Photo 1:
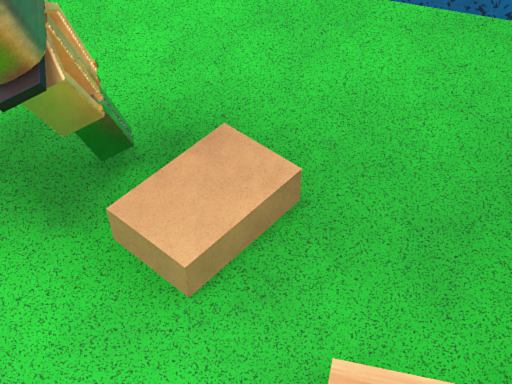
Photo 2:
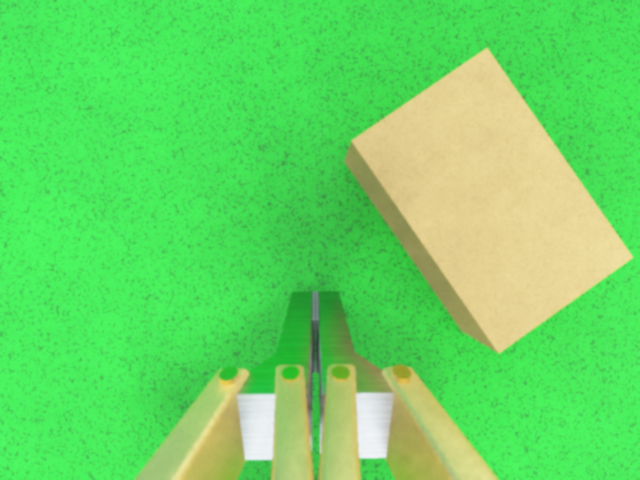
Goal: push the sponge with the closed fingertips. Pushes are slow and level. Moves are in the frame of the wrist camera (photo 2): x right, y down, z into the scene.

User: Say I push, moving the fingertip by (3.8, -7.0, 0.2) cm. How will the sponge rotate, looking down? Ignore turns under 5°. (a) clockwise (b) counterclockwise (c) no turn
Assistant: a

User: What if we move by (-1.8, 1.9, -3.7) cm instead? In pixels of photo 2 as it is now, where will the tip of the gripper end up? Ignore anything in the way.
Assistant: (249, 420)

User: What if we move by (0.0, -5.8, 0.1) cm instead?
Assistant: (315, 172)
